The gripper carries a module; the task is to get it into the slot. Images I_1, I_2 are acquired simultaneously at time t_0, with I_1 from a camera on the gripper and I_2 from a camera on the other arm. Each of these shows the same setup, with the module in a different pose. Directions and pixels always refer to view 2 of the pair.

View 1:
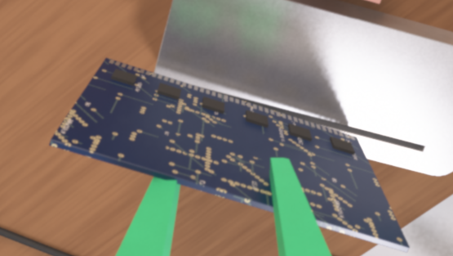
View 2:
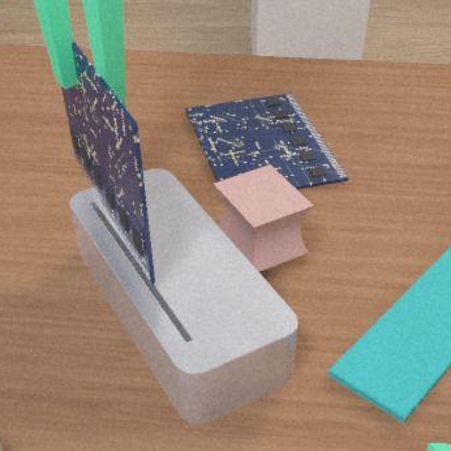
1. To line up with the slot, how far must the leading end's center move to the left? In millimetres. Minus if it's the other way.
-6.2

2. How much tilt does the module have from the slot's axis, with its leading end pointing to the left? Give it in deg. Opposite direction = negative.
0

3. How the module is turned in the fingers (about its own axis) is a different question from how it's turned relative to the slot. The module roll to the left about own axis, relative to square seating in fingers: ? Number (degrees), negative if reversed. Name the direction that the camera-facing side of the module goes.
18

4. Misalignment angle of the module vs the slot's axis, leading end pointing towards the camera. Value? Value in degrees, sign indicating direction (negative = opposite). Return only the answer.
0
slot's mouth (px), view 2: [135, 263]
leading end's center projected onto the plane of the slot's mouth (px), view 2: [112, 224]

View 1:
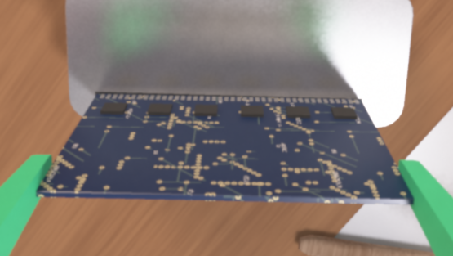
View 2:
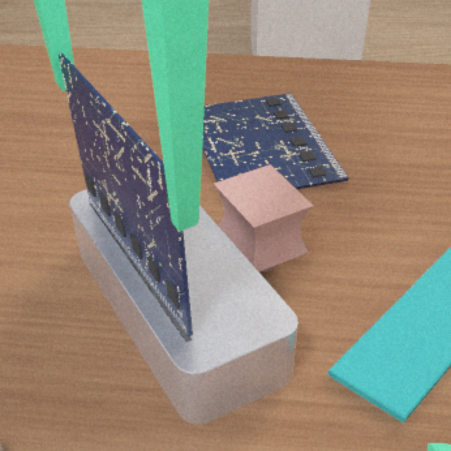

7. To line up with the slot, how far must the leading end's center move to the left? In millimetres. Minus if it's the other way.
0.3

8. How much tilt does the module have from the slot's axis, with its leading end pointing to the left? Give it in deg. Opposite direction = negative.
-1

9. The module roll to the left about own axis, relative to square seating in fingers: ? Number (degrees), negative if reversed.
0

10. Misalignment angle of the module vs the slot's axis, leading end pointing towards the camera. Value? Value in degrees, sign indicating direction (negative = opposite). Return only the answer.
0
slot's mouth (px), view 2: [135, 263]
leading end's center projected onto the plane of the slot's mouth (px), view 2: [136, 263]

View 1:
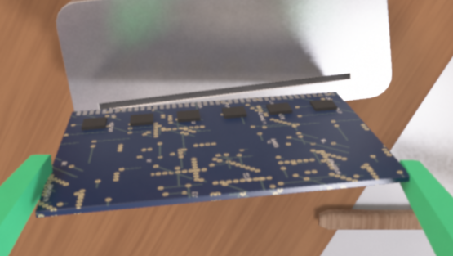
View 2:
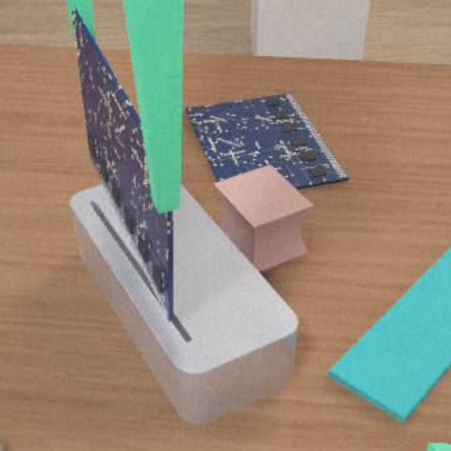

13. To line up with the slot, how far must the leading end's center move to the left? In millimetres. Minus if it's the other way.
-1.2

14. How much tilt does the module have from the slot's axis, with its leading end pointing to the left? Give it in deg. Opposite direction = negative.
3

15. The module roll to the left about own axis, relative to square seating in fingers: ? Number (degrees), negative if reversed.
-3

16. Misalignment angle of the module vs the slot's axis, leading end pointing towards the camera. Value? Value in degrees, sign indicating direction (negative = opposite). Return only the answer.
-6
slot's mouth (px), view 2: [135, 263]
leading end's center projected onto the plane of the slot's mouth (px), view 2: [130, 254]
